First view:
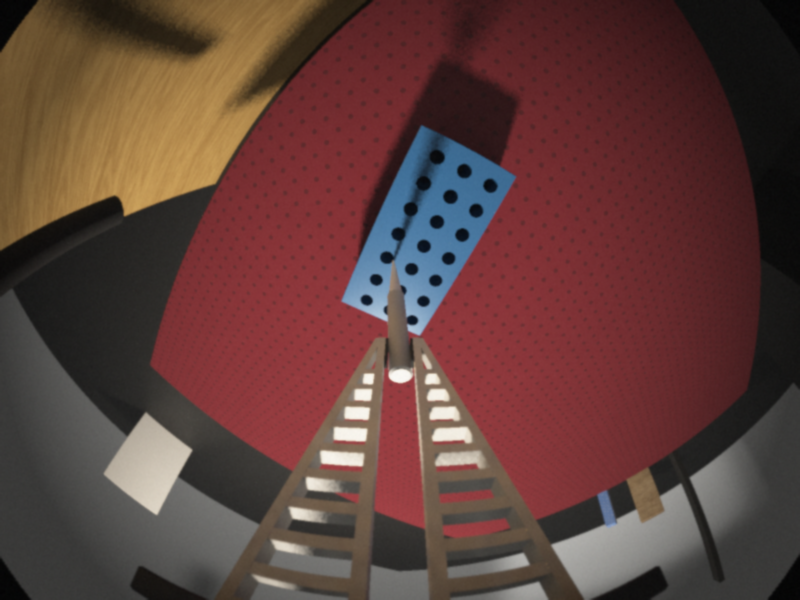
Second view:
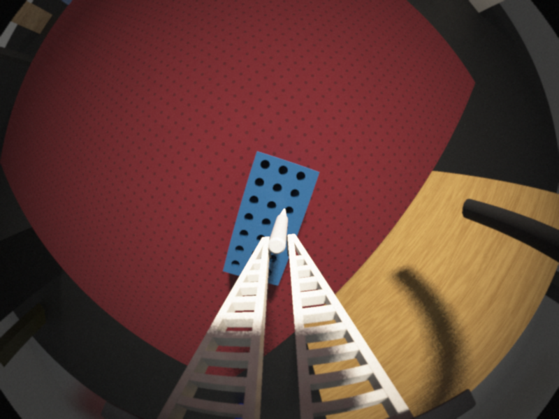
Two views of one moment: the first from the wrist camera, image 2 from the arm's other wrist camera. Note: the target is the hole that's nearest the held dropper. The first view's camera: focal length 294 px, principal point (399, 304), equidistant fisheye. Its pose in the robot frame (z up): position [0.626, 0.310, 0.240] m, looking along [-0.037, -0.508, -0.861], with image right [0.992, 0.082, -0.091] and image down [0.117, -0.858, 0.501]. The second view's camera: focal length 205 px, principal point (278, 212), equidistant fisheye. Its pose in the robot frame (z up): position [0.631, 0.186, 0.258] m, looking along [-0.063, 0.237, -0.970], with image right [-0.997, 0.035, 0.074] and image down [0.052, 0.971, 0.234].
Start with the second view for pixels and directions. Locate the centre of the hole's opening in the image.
(289, 210)
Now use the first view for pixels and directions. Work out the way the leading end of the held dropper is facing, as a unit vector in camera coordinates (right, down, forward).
[-0.04, -0.54, 0.84]
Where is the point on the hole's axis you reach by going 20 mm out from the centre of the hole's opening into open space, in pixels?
(382, 269)
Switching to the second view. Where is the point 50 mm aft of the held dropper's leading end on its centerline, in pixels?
(281, 220)
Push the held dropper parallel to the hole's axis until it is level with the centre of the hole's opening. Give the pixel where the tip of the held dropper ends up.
(284, 209)
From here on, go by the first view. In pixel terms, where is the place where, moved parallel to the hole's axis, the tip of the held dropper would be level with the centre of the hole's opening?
(393, 261)
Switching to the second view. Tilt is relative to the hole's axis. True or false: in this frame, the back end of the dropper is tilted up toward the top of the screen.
True
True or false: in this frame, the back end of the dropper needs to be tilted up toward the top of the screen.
False
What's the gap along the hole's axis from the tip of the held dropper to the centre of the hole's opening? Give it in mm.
0.3 mm
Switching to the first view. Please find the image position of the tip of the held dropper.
(393, 261)
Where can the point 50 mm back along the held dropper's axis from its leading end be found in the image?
(395, 299)
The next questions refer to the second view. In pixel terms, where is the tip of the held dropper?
(284, 209)
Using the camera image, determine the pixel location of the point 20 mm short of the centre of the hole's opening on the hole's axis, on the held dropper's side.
(291, 215)
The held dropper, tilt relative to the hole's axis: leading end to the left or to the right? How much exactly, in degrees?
right, 8.0°
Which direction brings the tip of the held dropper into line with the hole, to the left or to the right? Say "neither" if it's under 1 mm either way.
right
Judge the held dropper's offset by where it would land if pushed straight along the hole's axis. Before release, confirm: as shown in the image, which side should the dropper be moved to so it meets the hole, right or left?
Right
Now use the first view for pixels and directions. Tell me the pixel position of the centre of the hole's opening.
(386, 257)
